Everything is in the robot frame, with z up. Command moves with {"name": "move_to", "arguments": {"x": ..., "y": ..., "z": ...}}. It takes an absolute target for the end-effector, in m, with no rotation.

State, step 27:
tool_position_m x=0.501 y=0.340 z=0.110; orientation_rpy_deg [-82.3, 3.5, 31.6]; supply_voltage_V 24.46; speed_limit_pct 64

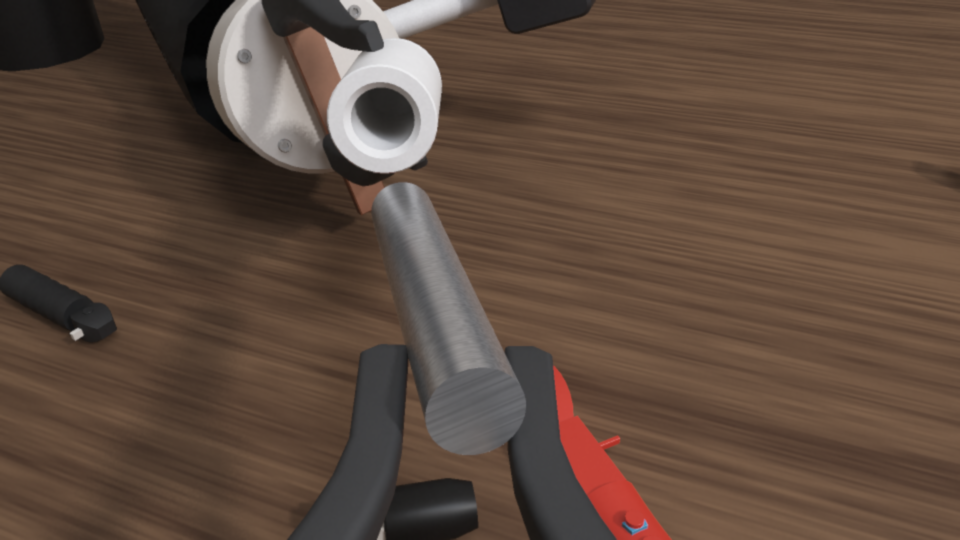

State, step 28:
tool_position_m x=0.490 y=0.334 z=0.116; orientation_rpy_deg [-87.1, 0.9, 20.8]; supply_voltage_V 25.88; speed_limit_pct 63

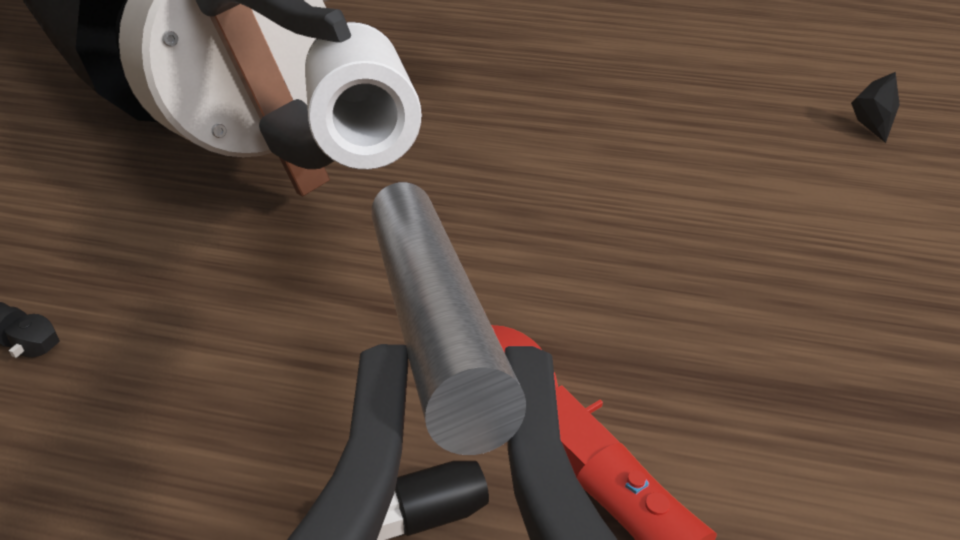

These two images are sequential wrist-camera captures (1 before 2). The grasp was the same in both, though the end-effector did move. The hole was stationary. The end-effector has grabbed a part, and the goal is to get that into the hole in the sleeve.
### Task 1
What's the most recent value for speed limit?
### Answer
63%

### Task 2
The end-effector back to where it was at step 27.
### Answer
{"name": "move_to", "arguments": {"x": 0.501, "y": 0.340, "z": 0.110}}

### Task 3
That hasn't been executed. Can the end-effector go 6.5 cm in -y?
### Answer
{"name": "move_to", "arguments": {"x": 0.490, "y": 0.269, "z": 0.116}}
